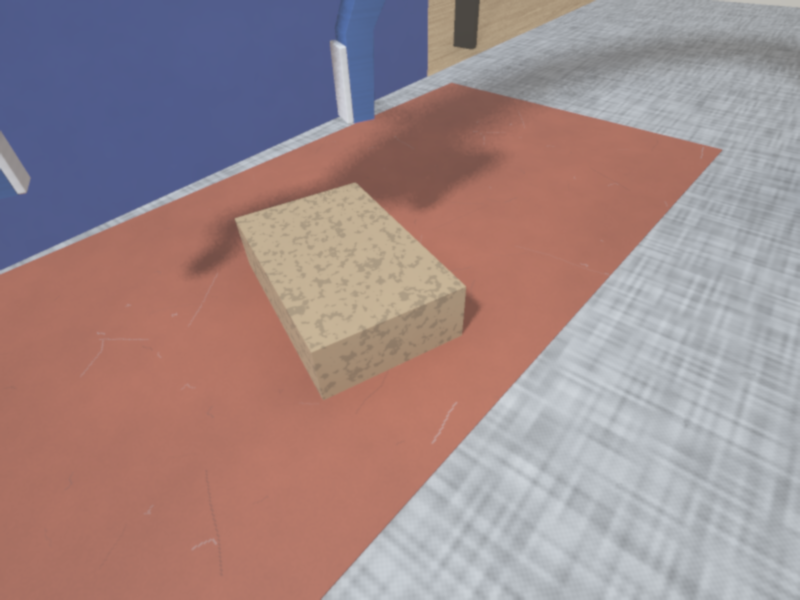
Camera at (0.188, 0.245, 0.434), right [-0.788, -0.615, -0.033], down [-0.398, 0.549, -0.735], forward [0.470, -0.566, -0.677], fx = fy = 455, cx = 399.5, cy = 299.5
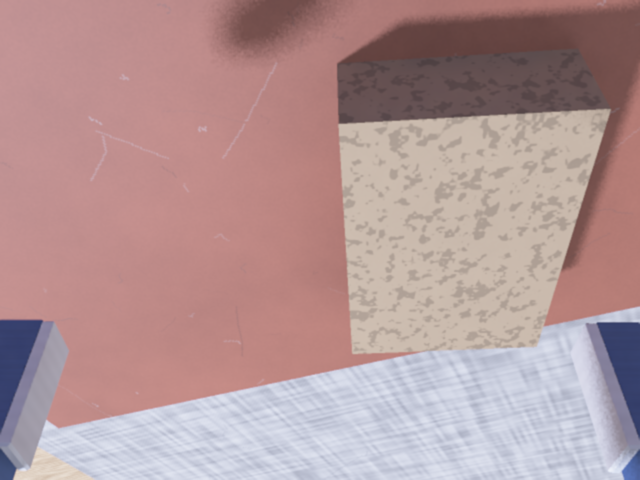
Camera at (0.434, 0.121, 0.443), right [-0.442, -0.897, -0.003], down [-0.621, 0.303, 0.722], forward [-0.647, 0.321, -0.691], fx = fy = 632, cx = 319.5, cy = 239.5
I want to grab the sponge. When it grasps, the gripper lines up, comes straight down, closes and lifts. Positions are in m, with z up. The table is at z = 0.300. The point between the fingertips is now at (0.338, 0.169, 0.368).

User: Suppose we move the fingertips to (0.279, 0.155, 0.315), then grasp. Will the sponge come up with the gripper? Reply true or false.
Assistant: true

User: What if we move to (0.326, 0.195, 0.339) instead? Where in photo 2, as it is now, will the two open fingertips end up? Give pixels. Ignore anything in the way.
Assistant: (49, 295) and (451, 296)

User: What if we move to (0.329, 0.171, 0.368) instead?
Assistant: (86, 360) and (575, 362)

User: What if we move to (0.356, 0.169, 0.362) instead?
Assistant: (7, 263) and (552, 265)

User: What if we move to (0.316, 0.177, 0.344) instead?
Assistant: (125, 313) and (534, 315)

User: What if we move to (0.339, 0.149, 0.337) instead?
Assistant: (166, 199) and (628, 201)
